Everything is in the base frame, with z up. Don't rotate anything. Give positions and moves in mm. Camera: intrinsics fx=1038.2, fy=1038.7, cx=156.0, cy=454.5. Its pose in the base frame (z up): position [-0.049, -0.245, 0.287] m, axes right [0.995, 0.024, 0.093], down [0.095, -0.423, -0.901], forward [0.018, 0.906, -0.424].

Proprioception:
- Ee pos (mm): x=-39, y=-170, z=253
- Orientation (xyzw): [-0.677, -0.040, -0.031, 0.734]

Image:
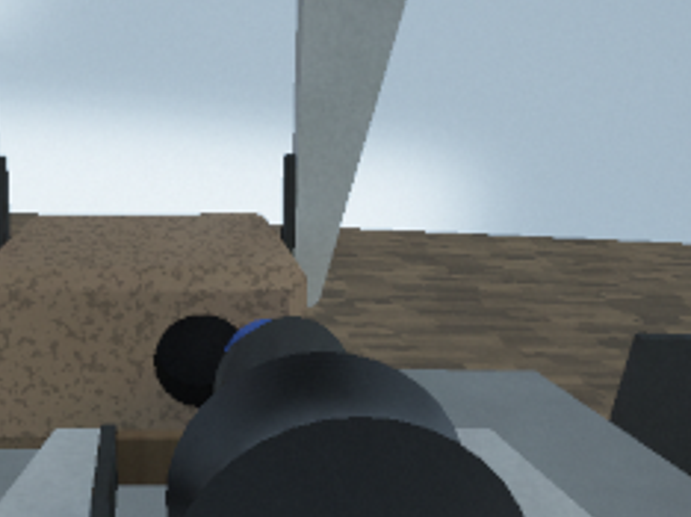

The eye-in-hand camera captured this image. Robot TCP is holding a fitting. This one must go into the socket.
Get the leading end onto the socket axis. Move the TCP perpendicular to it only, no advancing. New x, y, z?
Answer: x=-46, y=-170, z=252
